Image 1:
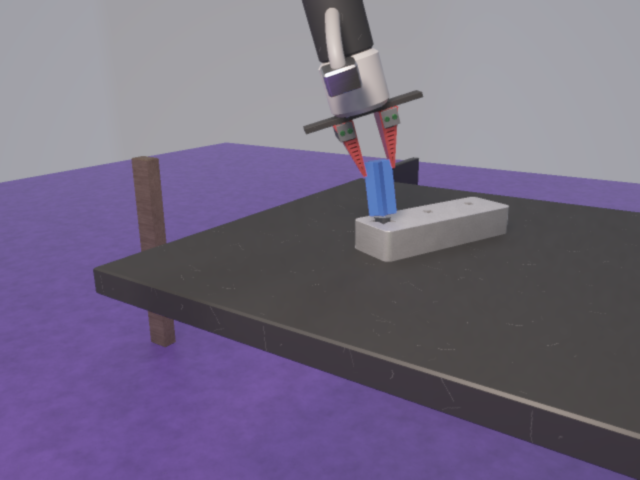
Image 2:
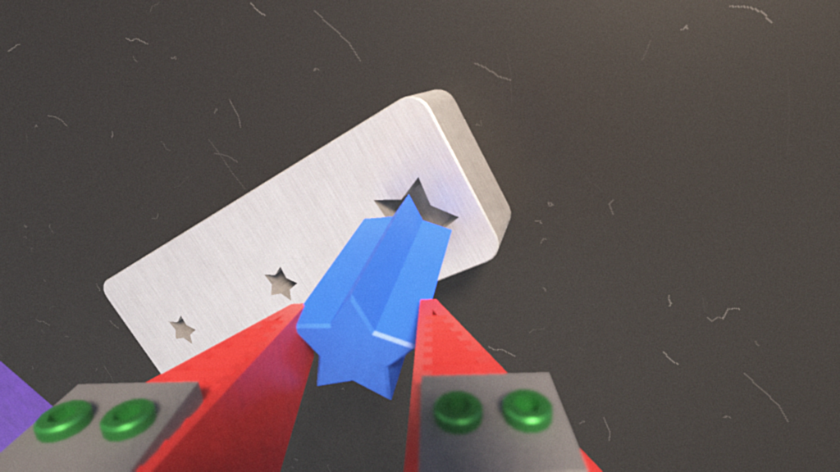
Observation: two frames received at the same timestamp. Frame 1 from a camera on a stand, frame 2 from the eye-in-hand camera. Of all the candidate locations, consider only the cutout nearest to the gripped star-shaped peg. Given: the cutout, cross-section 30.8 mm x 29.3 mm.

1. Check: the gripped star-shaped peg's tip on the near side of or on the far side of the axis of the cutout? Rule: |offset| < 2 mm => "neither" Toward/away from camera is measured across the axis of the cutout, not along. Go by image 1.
Far side
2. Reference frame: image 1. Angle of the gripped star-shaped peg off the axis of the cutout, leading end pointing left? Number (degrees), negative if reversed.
-8
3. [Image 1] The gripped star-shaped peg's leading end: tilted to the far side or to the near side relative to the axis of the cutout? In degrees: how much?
4° to the near side
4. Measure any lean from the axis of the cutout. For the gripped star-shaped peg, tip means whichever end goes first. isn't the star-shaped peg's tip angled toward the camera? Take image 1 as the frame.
yes
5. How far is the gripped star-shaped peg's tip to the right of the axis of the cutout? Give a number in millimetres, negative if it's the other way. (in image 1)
-0.2
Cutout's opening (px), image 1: (382, 220)
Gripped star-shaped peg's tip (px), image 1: (382, 214)
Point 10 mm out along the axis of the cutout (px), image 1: (383, 211)
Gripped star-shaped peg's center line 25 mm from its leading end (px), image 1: (380, 191)
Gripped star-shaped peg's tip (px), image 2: (407, 236)
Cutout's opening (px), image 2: (413, 221)
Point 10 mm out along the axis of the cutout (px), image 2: (404, 231)
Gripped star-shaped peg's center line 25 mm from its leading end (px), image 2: (389, 274)
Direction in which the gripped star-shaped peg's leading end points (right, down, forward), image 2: [0.19, -0.43, 0.88]
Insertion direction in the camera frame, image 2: [0.30, -0.34, 0.89]
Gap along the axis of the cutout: 6.0 mm
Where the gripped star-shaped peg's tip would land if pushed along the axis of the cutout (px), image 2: (413, 230)
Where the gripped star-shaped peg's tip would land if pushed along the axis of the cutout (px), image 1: (382, 219)
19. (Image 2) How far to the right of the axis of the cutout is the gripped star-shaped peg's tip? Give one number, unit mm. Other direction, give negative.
-0.3
